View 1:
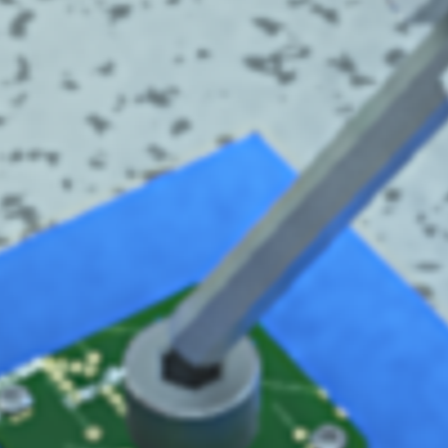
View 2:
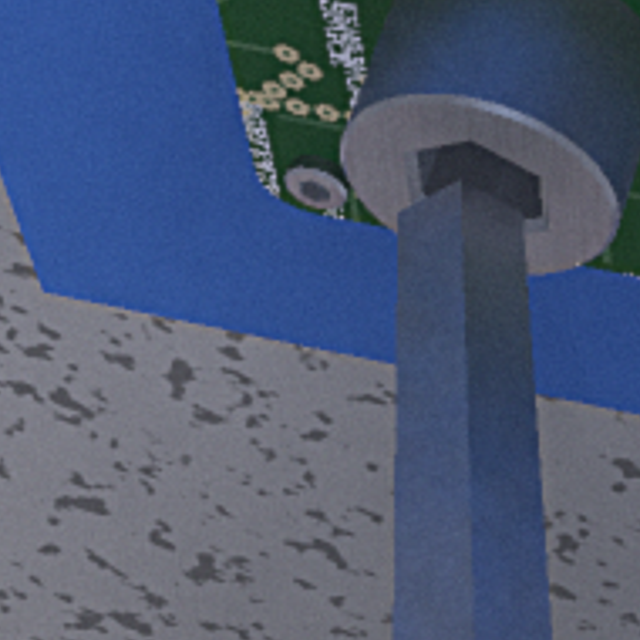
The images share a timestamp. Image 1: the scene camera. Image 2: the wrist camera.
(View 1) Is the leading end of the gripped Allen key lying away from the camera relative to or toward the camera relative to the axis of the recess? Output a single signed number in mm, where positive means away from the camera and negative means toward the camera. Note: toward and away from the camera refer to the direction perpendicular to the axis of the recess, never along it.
0.0
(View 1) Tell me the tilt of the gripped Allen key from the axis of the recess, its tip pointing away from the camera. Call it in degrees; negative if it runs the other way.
0
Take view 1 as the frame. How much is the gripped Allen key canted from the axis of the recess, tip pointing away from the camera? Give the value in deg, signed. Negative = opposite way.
0
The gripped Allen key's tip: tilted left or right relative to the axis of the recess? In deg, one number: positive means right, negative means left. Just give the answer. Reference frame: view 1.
-33
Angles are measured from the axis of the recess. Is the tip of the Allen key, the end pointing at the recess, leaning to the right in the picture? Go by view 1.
No
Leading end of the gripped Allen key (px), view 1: (191, 343)
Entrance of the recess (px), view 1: (191, 363)
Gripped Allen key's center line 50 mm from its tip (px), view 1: (399, 119)
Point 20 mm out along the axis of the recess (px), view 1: (189, 265)
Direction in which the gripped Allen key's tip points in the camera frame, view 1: [-0.56, 0.57, 0.60]
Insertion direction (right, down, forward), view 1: [-0.01, 0.66, 0.75]
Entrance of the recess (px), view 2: (477, 192)
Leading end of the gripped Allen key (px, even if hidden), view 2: (459, 241)
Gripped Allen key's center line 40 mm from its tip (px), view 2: (469, 578)
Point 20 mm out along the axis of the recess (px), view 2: (391, 442)
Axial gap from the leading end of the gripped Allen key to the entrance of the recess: 4.1 mm
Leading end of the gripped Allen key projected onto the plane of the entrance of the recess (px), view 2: (476, 191)
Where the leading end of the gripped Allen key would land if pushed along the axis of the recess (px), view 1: (191, 362)
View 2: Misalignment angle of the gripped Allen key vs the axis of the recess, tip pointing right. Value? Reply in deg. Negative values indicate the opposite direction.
-9
